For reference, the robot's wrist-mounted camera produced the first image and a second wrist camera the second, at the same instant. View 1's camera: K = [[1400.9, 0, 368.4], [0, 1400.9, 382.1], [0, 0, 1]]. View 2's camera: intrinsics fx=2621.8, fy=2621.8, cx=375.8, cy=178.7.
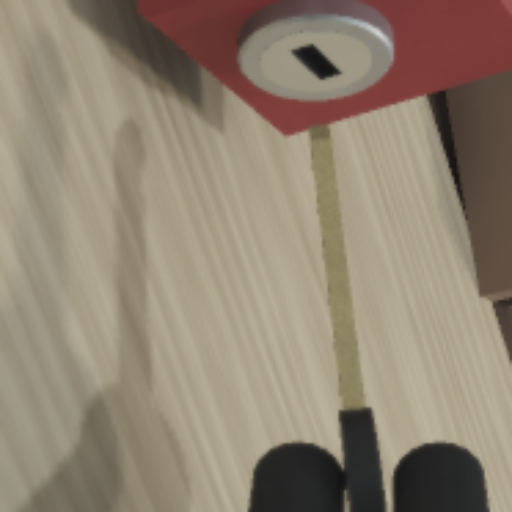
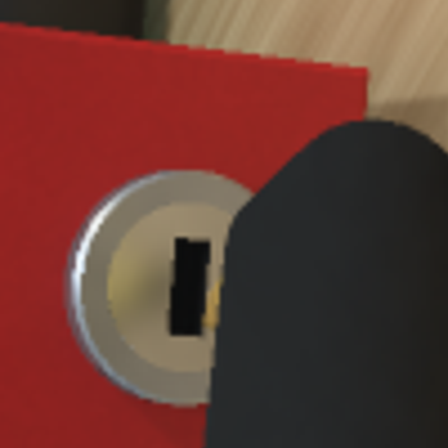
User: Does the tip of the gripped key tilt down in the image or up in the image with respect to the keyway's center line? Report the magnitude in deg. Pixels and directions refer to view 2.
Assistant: 2° down
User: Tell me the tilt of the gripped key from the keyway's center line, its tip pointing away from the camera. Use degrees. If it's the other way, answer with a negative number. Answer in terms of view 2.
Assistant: 3
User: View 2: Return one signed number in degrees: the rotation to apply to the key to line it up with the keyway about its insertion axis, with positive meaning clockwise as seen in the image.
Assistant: -26
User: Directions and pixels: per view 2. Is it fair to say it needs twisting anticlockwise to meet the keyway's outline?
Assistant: Yes
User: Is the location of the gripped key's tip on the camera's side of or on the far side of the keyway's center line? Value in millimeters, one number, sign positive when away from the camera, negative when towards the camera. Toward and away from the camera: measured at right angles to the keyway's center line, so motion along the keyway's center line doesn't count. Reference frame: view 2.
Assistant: 0.0
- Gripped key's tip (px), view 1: (318, 129)
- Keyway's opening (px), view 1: (316, 62)
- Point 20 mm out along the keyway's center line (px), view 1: (324, 223)
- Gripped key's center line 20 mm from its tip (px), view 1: (339, 295)
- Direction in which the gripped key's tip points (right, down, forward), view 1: [-0.12, -0.94, 0.32]
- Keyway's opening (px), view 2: (189, 287)
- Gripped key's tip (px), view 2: (228, 292)
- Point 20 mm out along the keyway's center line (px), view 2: (283, 294)
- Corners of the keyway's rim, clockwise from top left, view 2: (175, 237), (211, 240), (202, 337), (166, 334)
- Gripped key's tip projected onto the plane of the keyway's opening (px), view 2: (189, 289)
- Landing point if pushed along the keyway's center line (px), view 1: (315, 61)
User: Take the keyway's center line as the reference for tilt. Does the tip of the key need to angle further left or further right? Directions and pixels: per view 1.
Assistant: Further right
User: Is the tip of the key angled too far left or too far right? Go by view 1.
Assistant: Too far left
